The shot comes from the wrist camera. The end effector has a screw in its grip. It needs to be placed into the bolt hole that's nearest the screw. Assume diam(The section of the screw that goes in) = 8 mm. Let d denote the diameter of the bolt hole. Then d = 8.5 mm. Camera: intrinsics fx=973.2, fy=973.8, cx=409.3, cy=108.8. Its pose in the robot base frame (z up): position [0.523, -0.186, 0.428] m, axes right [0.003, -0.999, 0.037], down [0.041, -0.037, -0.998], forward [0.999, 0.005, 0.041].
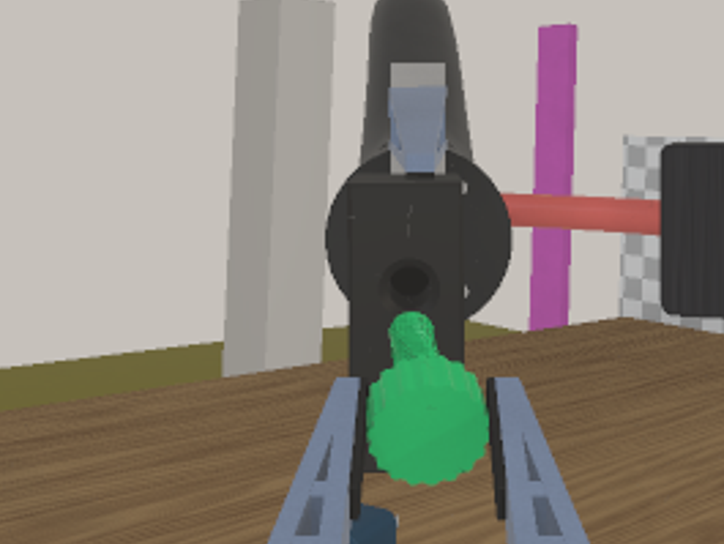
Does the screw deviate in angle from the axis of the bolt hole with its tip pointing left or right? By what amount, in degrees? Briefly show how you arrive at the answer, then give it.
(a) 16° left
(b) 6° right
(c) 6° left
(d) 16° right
Tip at (410, 329)
20 mm back along its center line: (423, 399)
If it were straight, that would be at (410, 357)
The difference has a component of 13.1 px right
At about 6.19 px/mm, that's 13.1 / 6.19 = 2.1 mm
Its tail end leans asin(2.1 / 20) = 6° that way, so its tip points left
Final answer: c
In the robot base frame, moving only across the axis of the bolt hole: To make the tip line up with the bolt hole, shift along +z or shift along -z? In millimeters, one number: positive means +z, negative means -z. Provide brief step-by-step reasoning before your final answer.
Move right ≈ -0.3 mm, along [0.00, -1.00, 0.04]
Move toward the bottom of the picture ≈ -4.6 mm, along [0.04, -0.04, -1.00]
z: -0.3 × 0.04 + -4.6 × -1.0 = 4.6 mm
Final answer: +4.6
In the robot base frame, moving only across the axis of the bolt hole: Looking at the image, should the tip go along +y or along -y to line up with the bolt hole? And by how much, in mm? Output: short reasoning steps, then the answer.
Move right ≈ -0.3 mm, along [0.00, -1.00, 0.04]
Move toward the bottom of the picture ≈ -4.6 mm, along [0.04, -0.04, -1.00]
y: -0.3 × -1.0 + -4.6 × -0.04 = 0.5 mm
Final answer: +y, 0.5 mm
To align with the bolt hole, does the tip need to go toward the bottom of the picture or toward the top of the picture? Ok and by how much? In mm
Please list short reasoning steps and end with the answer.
Tip at (410, 329), bolt hole at (409, 289)
Gap along the axis ≈ 14.5 mm
Pushed straight in, it lands at (411, 312)
Its miss has a component of 23.3 px toward the bottom of the picture
Scale that way ≈ 5.1 px/mm
Offset = 23.3 / 5.1 = 4.6 mm
Final answer: up, 4.6 mm
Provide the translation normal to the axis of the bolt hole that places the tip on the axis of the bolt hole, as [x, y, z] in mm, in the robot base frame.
[-0.2, 0.5, 4.6]
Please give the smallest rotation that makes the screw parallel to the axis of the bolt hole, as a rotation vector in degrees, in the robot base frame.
[0, 21, -7]
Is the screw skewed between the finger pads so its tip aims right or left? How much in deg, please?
left, 7°
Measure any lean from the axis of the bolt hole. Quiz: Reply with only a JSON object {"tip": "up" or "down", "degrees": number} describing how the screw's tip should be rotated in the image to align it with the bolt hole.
{"tip": "down", "degrees": 21}
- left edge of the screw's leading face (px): (389, 330)
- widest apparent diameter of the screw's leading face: 42 px
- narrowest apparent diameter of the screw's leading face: 36 px
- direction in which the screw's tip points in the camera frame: [-0.10, -0.36, 0.93]
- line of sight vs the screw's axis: 34°
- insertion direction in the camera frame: [0.00, 0.00, 1.00]
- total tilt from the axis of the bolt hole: 22°
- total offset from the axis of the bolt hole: 4.6 mm
